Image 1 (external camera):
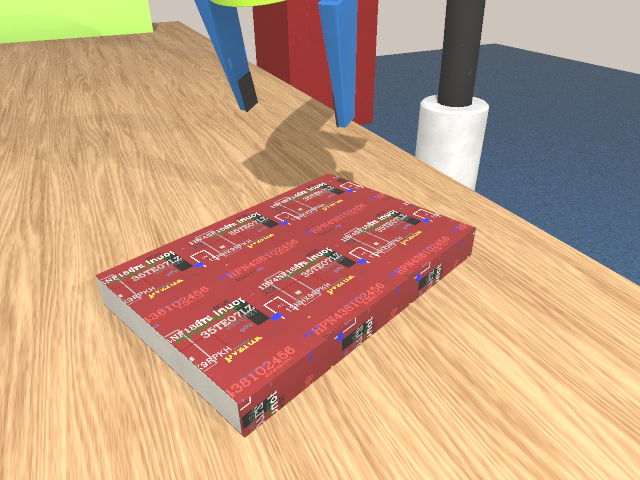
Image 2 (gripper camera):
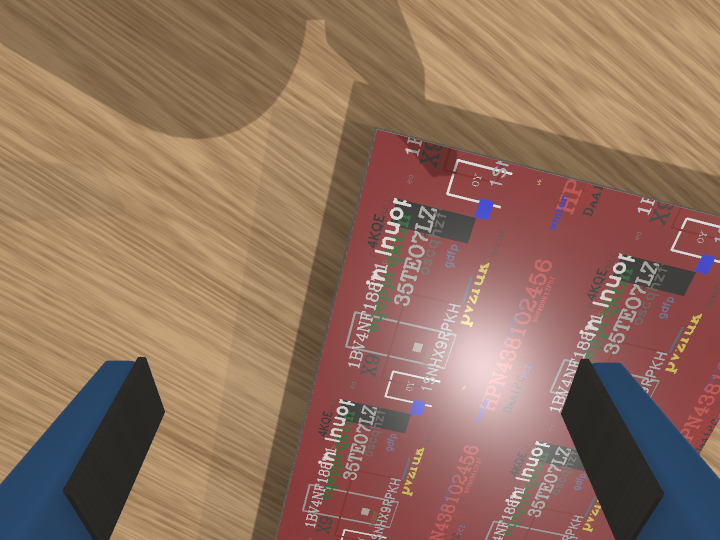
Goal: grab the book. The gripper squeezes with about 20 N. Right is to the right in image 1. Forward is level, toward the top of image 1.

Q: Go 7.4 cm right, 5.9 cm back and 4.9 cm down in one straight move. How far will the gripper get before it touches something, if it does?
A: All the way
